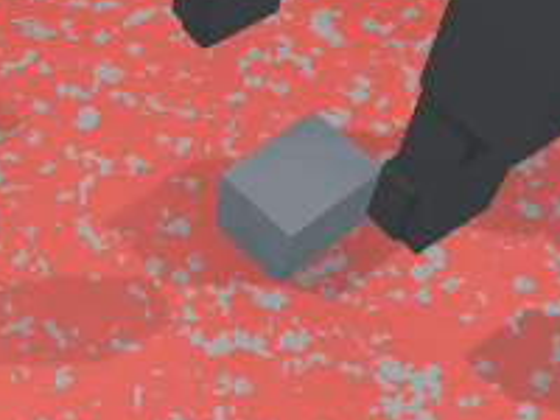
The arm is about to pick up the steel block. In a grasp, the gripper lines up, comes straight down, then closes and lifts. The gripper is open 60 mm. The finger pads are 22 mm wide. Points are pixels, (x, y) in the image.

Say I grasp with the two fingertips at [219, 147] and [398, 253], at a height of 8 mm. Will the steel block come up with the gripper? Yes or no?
Yes
